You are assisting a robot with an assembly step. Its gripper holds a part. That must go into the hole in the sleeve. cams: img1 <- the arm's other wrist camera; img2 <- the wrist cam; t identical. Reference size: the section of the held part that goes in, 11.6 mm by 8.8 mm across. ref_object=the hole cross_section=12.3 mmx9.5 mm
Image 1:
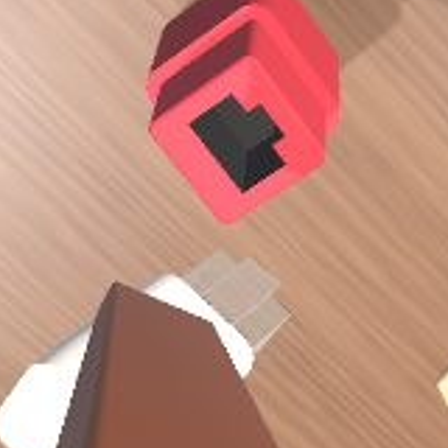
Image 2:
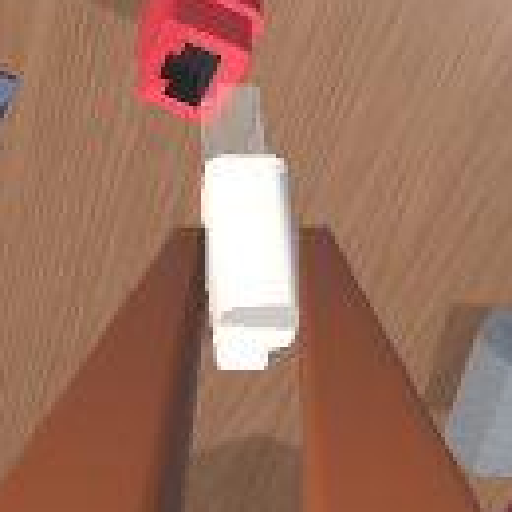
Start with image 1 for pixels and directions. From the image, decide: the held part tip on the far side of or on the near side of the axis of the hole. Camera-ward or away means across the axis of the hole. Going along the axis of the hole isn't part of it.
Far side

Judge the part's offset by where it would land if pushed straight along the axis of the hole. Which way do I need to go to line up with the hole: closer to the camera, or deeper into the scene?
Closer to the camera.

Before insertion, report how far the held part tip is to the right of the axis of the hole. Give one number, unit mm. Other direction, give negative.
3

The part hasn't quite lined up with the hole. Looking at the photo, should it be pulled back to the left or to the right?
It should be pulled back to the left.

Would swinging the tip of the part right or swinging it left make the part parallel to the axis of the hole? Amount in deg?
Left, 23°

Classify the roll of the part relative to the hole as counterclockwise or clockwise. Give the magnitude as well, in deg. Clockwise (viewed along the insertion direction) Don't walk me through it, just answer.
Counterclockwise, 19°

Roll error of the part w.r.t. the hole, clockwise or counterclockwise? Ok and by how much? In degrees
Counterclockwise, 19°
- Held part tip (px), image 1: [242, 298]
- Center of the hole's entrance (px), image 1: [237, 144]
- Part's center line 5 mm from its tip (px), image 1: [224, 312]
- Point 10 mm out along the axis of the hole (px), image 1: [233, 174]
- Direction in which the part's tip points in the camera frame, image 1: [0.47, -0.39, 0.79]
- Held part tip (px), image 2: [233, 106]
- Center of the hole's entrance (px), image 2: [192, 75]
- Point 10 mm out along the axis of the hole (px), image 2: [189, 101]
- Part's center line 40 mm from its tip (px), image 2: [256, 319]
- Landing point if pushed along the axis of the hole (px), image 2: [236, 44]
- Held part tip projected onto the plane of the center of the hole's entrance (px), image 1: [250, 217]
